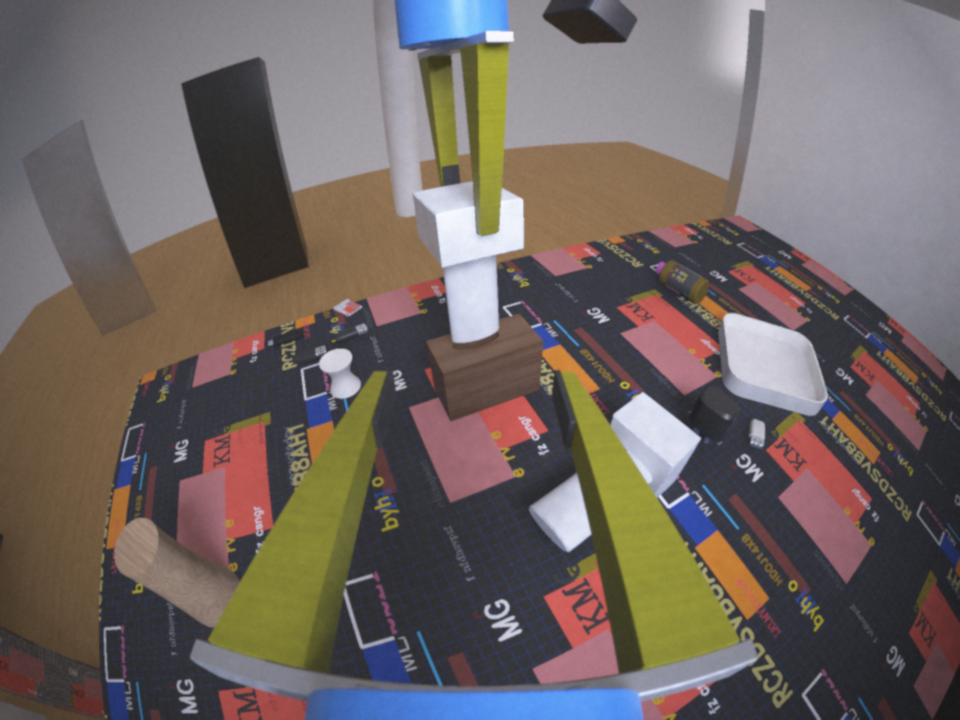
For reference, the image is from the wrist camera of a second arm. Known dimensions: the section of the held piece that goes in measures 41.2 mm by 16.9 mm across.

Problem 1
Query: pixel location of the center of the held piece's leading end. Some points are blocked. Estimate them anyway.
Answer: [475, 334]
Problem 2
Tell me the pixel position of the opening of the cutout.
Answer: [475, 340]
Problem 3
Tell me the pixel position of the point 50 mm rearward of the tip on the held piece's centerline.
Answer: [471, 282]
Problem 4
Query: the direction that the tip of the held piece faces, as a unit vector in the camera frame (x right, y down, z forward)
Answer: [0.07, 0.76, 0.65]
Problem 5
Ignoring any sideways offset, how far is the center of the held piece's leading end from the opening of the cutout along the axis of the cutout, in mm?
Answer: 7.0 mm
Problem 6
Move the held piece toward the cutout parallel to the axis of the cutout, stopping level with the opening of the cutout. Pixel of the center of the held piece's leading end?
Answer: [476, 341]
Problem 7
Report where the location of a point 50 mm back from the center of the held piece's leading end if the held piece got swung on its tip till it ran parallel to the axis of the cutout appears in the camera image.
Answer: [472, 283]
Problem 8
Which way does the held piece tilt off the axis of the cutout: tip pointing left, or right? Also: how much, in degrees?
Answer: right, 0.8 degrees
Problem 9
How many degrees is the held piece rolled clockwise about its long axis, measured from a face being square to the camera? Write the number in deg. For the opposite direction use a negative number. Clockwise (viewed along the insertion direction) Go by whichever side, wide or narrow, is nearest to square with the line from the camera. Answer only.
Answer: -19.4
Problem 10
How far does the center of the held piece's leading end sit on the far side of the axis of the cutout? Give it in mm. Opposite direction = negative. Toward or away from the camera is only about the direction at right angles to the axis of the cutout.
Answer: -1.5
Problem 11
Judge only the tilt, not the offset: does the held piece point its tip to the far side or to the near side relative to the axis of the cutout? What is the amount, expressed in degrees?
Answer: near side, 1.6 degrees
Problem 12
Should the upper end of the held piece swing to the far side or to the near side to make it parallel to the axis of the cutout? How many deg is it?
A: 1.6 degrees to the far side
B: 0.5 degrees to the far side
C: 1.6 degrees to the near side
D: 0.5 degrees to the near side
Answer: C
